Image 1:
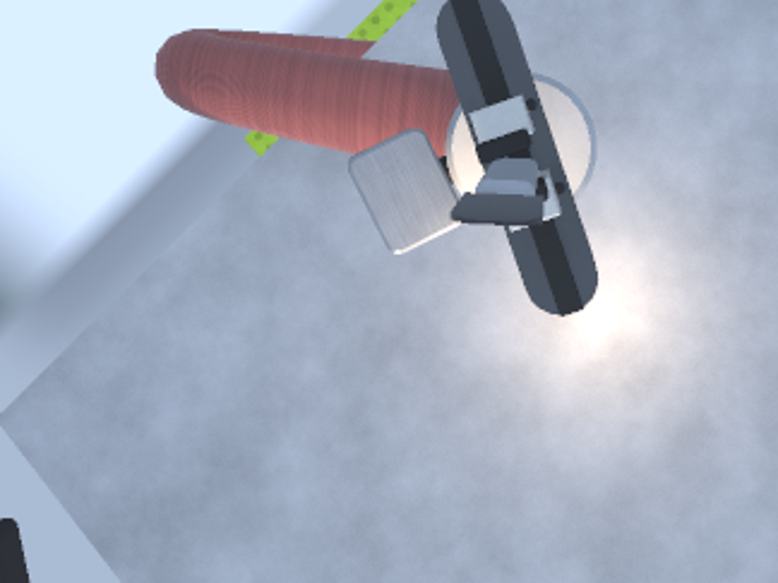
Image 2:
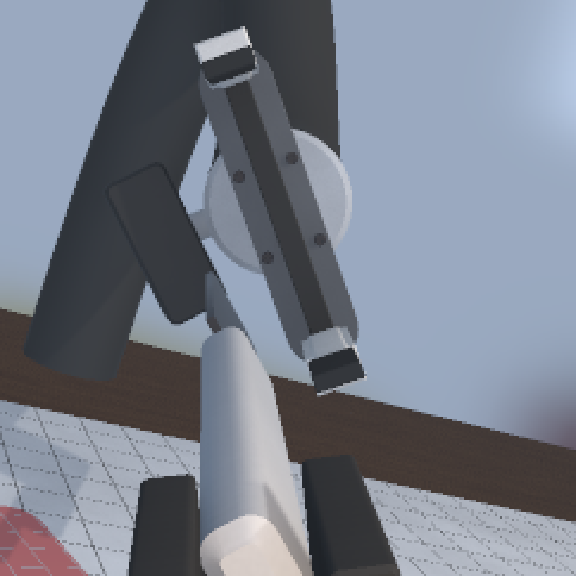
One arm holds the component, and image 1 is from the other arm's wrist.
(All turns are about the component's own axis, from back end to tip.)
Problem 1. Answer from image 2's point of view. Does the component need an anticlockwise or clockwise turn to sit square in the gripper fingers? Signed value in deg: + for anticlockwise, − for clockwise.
-21.6
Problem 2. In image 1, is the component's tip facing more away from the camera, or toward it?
Toward
